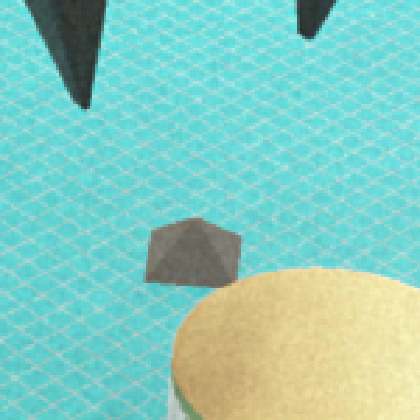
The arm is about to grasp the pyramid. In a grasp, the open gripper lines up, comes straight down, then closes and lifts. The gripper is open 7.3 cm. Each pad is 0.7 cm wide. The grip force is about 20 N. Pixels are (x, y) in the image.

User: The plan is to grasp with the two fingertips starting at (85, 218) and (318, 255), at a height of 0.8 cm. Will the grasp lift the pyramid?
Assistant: No.
